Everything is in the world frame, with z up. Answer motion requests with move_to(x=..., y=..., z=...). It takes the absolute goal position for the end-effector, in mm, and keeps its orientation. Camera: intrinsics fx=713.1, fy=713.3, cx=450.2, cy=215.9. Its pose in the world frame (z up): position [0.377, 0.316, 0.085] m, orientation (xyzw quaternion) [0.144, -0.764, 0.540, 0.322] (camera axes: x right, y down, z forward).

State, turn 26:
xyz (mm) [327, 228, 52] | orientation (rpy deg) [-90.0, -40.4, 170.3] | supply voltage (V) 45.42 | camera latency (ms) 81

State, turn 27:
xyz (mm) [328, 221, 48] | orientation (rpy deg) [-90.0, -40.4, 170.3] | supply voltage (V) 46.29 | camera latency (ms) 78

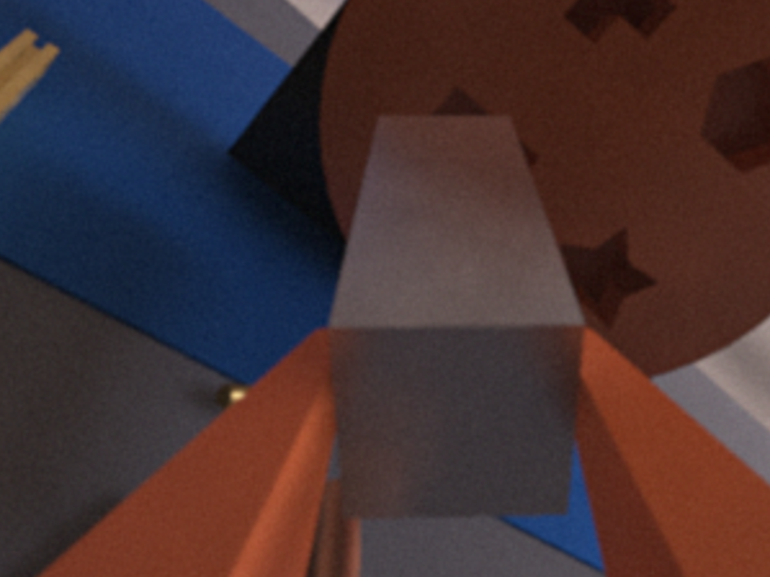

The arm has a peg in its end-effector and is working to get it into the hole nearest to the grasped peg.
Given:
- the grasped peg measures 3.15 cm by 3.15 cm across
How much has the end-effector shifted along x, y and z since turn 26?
[1, -7, -4]
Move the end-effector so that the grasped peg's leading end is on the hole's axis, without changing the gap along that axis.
move_to(x=321, y=222, z=48)
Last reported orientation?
[-90.0, -40.4, 170.3]
